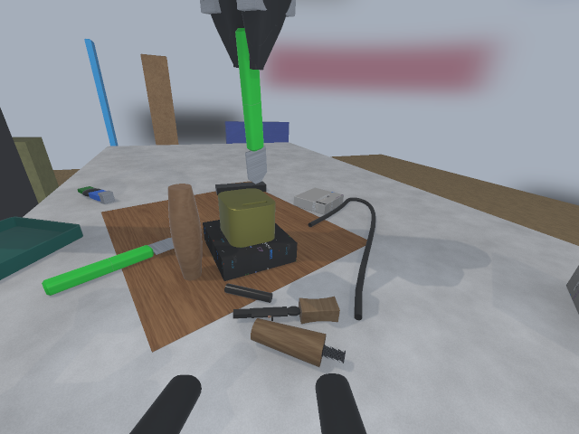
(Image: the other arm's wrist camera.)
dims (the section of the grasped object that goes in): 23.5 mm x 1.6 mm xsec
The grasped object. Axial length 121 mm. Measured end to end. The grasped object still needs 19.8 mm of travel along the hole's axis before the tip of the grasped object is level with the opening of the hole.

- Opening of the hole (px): (255, 203)
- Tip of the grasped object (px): (258, 182)
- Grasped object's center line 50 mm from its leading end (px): (254, 130)
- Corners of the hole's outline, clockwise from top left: (242, 204), (266, 200), (267, 202), (243, 205)
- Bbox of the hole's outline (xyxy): [242, 200, 267, 205]
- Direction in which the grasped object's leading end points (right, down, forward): [0.01, 0.82, 0.57]
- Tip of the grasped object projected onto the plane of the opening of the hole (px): (258, 201)
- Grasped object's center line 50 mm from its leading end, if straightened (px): (257, 129)
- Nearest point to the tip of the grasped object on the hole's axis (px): (254, 184)

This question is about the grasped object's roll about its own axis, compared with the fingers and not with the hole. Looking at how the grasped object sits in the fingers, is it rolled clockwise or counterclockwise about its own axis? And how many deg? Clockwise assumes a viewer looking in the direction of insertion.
0 degrees

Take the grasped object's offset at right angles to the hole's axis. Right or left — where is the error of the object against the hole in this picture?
Right

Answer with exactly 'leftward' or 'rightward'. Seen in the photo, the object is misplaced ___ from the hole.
rightward

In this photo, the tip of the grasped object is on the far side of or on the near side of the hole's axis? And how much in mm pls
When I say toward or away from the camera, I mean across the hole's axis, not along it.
Can't tell exactly from this view: probably between 3 mm to the near side and 9 mm to the far side. I'd look again from closer, or from another side.

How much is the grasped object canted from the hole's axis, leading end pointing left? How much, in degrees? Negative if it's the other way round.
-4

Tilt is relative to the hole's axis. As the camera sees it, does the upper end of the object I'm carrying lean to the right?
No

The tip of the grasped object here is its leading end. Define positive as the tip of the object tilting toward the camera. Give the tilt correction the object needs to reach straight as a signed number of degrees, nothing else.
10

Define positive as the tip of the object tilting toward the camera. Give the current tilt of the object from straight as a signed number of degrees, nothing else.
-10

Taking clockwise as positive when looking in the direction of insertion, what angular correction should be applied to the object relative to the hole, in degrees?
19°

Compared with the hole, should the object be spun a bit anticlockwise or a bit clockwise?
clockwise
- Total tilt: 11 degrees
